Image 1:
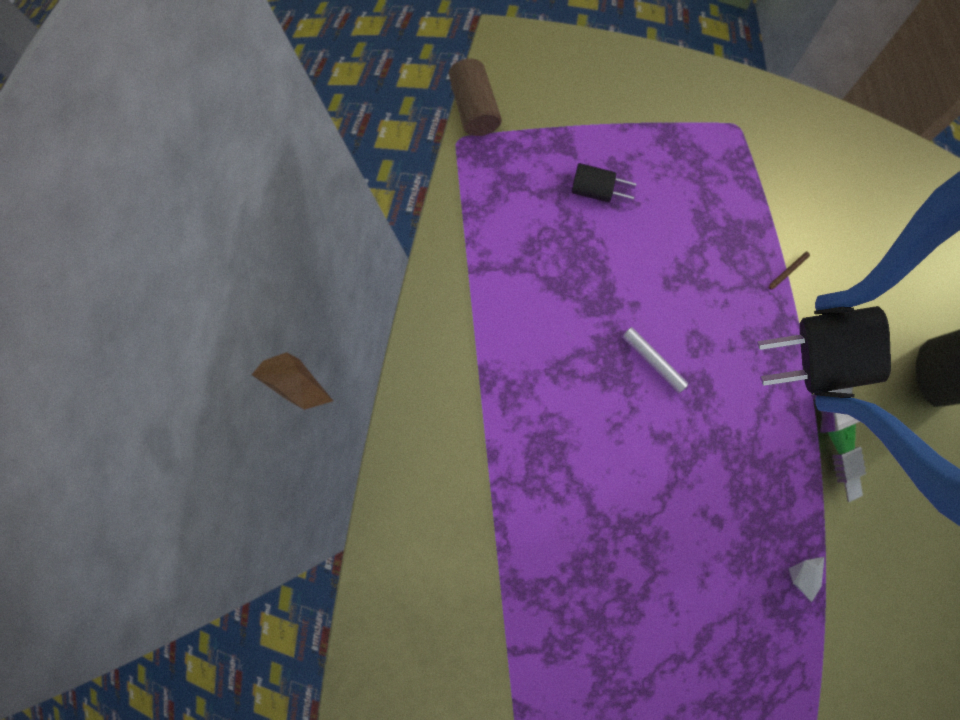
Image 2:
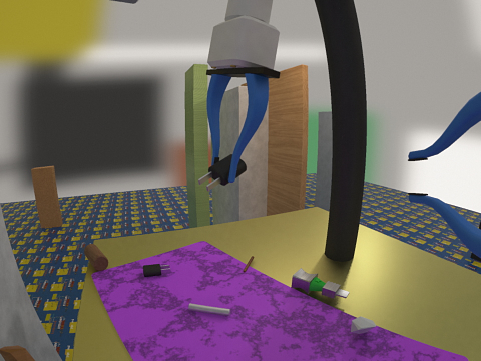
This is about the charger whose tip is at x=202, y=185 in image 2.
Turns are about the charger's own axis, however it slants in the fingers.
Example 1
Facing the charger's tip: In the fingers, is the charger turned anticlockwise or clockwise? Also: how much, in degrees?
15 deg clockwise

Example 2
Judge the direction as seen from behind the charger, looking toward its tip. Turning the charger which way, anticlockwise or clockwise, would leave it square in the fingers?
Clockwise

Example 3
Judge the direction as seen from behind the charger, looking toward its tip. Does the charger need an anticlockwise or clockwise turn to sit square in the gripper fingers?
Clockwise
